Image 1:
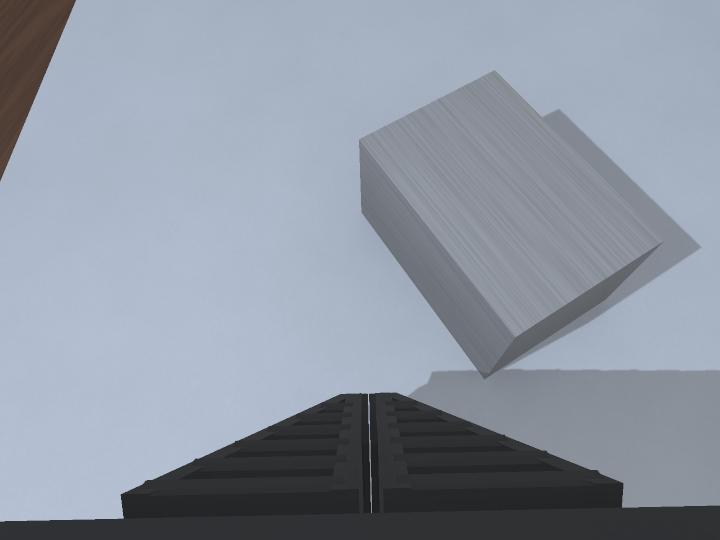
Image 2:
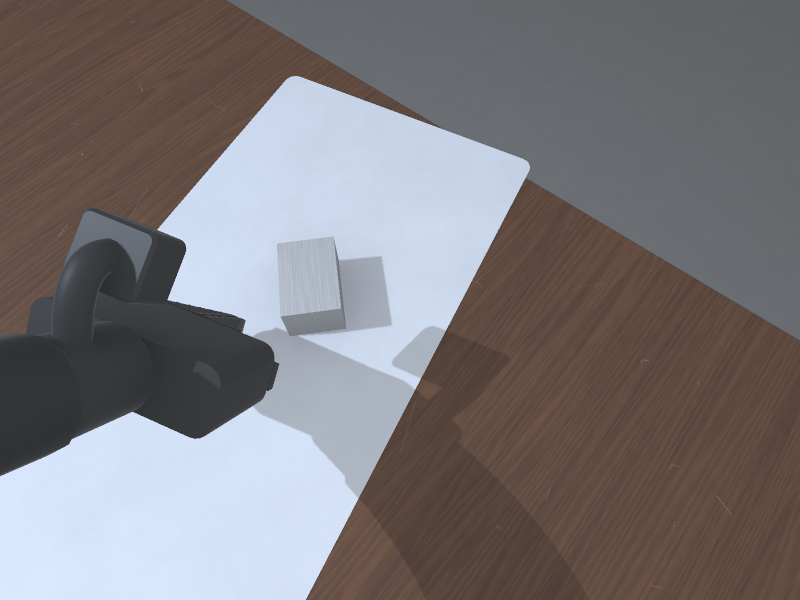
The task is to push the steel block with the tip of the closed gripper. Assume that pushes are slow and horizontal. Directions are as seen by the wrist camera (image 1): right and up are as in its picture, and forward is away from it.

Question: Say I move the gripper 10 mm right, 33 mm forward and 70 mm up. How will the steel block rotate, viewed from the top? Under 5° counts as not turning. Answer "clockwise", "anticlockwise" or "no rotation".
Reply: clockwise

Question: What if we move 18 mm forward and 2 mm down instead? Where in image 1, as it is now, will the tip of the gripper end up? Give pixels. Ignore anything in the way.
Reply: [368, 414]
